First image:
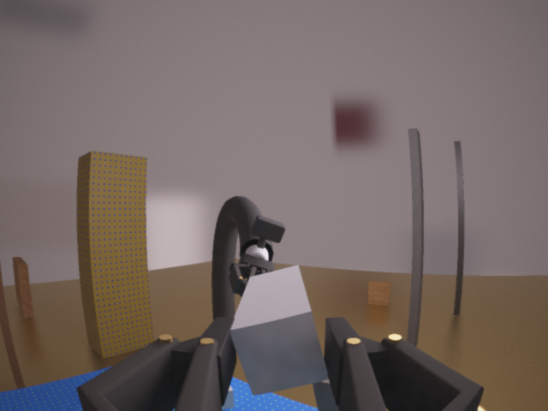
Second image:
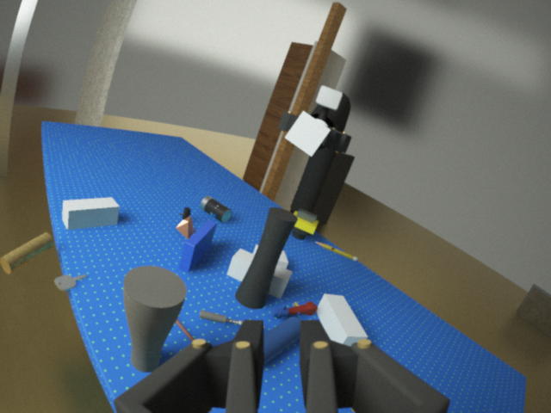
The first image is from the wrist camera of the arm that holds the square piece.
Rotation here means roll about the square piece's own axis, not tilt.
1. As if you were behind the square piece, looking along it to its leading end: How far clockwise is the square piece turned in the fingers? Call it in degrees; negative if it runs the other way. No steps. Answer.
-15
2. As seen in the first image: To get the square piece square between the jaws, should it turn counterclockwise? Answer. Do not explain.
No
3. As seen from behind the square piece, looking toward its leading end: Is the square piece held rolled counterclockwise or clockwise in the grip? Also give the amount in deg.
Counterclockwise, 15 degrees
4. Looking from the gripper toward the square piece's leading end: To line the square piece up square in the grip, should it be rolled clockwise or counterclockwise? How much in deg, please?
Clockwise, 15 degrees
